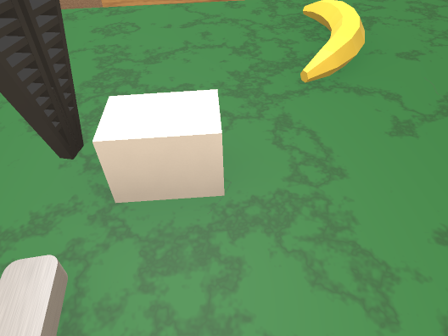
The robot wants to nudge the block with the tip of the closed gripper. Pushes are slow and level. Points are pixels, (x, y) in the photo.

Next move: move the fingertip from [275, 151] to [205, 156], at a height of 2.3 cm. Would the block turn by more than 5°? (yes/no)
yes
